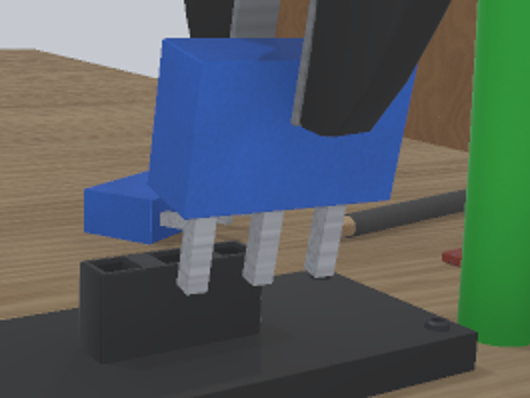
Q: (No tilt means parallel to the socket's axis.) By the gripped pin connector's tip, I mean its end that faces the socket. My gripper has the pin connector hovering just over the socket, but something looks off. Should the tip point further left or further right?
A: Further right.
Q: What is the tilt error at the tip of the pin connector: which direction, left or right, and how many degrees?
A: Left, 5°
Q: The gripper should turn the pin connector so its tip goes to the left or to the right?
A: So the tip goes to the right.
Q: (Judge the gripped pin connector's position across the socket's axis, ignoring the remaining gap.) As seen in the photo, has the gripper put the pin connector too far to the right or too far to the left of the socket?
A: It has put it too far to the right.
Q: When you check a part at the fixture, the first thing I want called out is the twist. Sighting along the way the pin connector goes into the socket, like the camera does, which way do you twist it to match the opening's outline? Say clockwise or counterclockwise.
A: counterclockwise
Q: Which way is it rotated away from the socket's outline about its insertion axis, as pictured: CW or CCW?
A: CW
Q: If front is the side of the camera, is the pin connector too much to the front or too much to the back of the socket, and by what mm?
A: Too much to the front, 18.7 mm.
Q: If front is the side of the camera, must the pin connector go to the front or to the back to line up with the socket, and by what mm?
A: To the back, 18.7 mm.
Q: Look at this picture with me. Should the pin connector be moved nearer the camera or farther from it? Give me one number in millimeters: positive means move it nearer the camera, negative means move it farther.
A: -18.7 mm
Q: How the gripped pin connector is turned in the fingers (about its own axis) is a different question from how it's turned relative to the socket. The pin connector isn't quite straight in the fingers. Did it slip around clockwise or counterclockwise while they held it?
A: It slipped around clockwise, 11 degrees.
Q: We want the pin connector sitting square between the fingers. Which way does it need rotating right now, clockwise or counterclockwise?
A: It needs rotating counterclockwise, by 11°.
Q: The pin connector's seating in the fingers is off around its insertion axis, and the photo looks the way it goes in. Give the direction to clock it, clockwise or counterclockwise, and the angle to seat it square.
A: counterclockwise, 11°
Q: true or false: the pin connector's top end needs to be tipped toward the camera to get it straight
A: false
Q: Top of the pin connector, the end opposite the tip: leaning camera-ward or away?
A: Camera-ward
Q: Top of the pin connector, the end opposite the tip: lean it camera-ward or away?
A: Away
